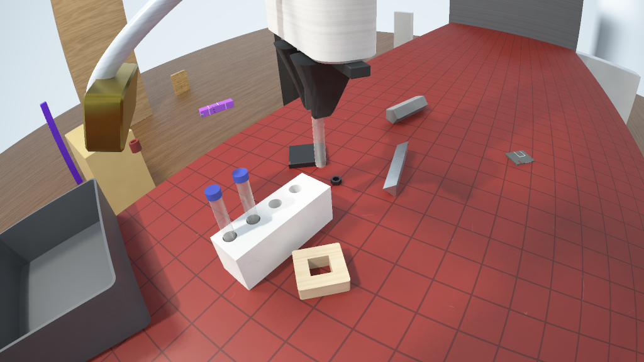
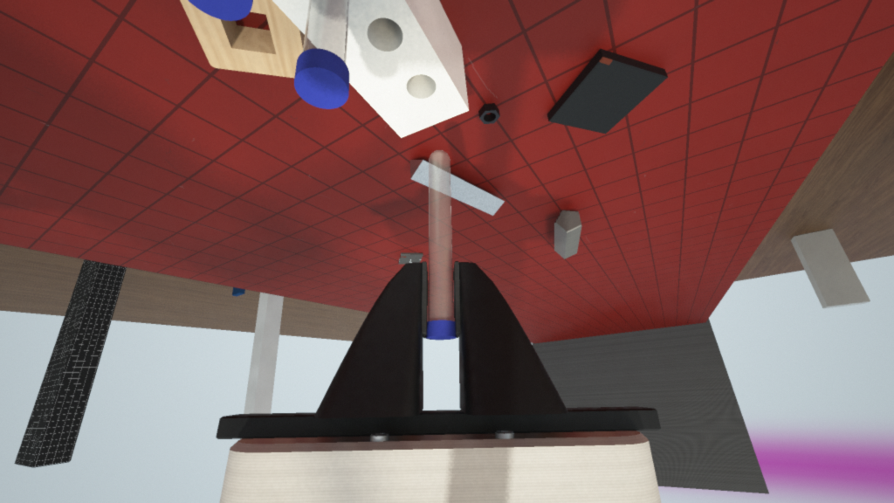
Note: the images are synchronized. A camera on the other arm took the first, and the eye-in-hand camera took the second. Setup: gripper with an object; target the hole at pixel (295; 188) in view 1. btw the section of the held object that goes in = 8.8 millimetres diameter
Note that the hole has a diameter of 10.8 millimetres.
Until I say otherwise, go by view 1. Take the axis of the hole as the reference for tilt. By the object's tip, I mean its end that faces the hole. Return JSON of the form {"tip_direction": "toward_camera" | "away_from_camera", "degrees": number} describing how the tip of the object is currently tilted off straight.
{"tip_direction": "away_from_camera", "degrees": 3}
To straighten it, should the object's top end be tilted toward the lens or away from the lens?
Away from the lens, 3 degrees.
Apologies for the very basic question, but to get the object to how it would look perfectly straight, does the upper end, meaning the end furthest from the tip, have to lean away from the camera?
Yes
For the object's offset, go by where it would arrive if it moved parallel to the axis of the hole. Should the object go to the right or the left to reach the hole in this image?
The left
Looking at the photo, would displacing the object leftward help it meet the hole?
Yes
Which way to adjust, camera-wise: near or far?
Near.
